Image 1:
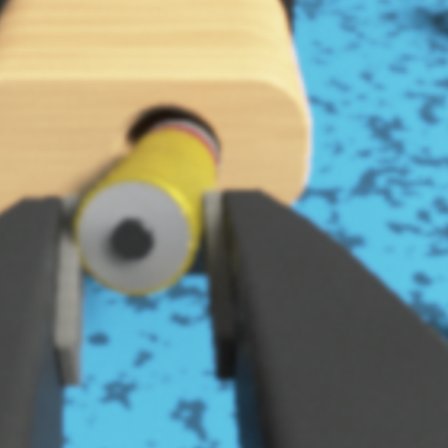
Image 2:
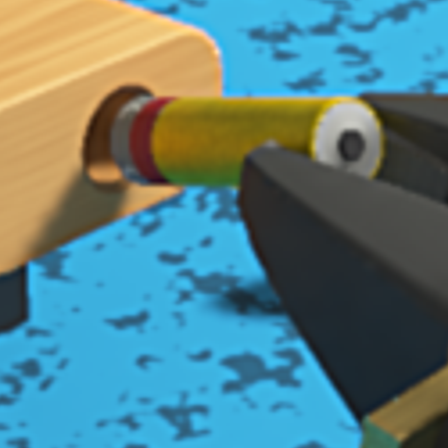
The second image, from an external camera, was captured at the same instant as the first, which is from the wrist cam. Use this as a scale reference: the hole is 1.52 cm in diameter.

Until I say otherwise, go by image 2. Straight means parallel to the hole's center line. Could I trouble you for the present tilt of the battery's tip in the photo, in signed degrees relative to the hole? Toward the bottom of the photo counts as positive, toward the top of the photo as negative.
+12.3°
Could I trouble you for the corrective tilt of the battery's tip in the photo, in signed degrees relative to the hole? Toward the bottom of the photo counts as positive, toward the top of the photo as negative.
-12.3°
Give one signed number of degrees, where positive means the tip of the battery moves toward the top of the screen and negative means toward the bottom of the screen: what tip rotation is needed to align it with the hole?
12.3
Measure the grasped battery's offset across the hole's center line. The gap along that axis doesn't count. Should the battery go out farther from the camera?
No
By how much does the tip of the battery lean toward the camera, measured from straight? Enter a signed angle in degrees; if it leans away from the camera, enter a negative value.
-13.9°
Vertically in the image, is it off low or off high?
High
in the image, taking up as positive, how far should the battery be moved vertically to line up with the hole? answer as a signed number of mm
-1.0 mm
